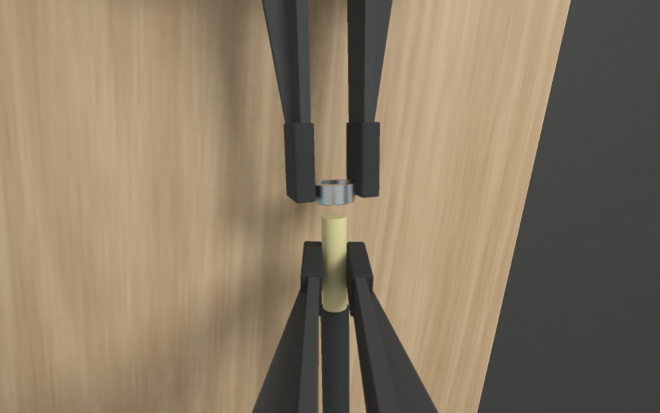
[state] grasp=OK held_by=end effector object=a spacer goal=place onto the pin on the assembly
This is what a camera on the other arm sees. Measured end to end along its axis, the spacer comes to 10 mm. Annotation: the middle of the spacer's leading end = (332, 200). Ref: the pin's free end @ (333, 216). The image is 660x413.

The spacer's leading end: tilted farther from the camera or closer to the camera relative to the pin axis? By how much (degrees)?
0 degrees
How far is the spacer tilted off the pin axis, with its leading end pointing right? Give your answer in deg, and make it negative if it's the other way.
0
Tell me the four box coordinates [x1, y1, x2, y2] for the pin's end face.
[321, 213, 346, 219]
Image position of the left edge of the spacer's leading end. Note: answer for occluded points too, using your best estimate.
(309, 201)
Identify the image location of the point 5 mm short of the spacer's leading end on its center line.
(332, 191)
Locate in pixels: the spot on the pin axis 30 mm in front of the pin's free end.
(333, 158)
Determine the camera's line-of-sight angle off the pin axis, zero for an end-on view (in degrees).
76 degrees
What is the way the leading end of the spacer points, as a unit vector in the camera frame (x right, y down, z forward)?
[0.02, 0.98, 0.22]
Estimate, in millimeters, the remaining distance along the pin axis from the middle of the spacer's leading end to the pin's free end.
8.3 mm
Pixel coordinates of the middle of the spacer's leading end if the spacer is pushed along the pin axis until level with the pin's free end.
(333, 216)
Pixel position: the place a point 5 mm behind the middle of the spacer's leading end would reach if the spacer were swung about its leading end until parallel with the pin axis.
(332, 191)
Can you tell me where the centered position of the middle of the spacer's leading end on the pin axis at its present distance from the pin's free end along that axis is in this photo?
(333, 200)
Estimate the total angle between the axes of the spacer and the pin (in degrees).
0 degrees
